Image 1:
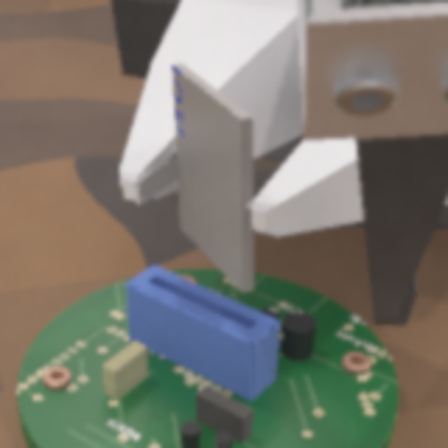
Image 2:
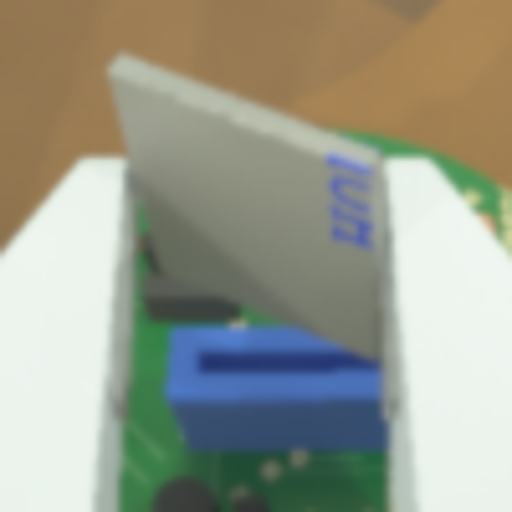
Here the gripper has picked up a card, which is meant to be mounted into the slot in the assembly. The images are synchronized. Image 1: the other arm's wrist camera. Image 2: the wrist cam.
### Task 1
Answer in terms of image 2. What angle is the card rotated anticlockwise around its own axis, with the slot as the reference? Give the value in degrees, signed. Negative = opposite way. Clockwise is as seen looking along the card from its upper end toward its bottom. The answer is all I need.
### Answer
-25.4

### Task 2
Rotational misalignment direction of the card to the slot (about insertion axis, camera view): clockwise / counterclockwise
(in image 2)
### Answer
clockwise

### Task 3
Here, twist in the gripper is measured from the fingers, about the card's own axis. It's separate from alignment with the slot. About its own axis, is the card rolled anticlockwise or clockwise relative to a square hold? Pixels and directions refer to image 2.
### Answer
clockwise

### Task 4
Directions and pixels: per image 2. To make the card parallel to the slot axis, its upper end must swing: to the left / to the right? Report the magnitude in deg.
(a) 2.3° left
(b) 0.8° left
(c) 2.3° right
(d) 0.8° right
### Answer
a

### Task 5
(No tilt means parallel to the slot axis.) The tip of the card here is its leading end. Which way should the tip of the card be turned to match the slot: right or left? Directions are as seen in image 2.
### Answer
Right

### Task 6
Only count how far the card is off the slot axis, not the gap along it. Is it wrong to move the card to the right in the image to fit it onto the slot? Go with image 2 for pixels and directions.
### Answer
No

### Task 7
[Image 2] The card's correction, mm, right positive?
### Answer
3.2 mm

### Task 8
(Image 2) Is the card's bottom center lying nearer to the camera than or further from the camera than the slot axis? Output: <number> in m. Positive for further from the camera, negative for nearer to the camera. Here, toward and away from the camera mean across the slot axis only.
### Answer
0.0011
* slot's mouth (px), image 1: [201, 301]
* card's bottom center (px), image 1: [215, 258]
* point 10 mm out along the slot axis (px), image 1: [201, 256]
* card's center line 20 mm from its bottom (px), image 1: [212, 157]
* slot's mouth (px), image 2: [314, 361]
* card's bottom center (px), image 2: [270, 307]
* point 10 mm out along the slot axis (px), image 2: [305, 316]
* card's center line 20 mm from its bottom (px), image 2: [252, 193]
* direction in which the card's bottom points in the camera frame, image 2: [0.08, 0.71, 0.70]
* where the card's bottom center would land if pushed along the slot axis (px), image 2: [282, 358]
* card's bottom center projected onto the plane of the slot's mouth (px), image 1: [214, 308]

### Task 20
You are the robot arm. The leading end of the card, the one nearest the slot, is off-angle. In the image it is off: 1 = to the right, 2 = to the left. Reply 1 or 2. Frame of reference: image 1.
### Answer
1
